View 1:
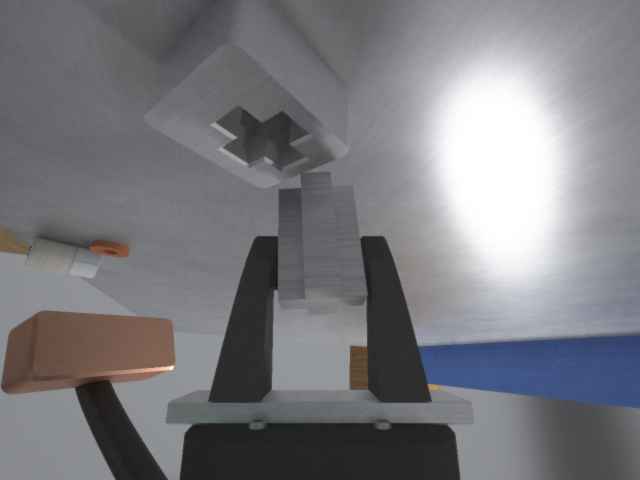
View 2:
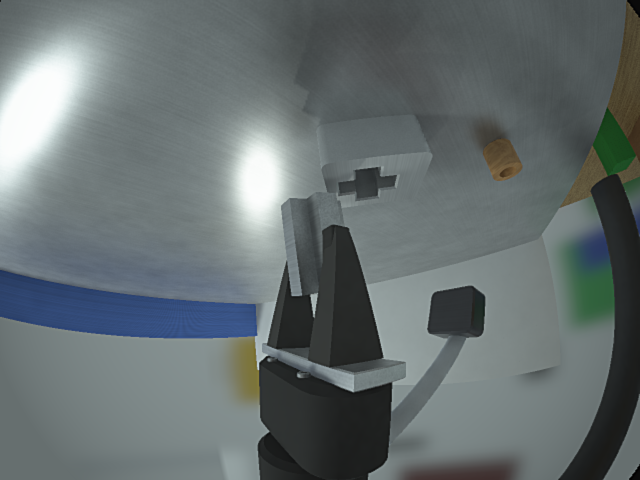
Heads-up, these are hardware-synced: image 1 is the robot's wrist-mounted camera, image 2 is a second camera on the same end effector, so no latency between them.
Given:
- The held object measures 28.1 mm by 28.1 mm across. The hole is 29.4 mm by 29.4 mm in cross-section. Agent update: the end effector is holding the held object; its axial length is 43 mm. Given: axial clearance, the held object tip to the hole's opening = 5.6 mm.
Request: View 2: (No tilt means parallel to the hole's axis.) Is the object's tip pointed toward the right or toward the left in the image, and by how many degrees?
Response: Toward the left, 2°

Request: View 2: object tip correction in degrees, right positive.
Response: 2

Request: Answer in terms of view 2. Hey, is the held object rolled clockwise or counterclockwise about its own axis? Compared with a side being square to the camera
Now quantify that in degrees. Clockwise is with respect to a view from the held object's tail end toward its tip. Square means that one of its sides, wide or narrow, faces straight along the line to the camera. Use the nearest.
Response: clockwise, 31°

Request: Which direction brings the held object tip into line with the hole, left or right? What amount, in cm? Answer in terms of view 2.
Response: right, 2.9 cm

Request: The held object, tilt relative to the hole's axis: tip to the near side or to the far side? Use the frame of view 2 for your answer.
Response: near side

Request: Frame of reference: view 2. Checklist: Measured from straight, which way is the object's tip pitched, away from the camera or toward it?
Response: The tip is pitched 9° toward the camera.
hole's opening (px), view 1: [263, 143]
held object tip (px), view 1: [315, 195]
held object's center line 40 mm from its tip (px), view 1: [322, 293]
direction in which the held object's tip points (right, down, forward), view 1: [-0.06, -0.88, 0.47]
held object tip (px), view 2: [311, 203]
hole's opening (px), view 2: [368, 185]
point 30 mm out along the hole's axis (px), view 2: [378, 242]
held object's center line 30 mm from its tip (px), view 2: [319, 263]
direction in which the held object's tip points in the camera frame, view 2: [-0.14, -0.98, 0.16]
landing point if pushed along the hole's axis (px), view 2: [310, 193]
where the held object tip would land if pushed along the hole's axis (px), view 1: [316, 183]

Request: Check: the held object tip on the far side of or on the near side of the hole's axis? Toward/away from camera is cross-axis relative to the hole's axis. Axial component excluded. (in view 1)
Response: far side

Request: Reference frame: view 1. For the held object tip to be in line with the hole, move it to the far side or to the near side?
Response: near side

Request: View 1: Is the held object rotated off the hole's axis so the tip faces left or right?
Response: left

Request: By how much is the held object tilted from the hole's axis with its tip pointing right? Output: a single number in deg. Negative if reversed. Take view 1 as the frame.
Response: -5
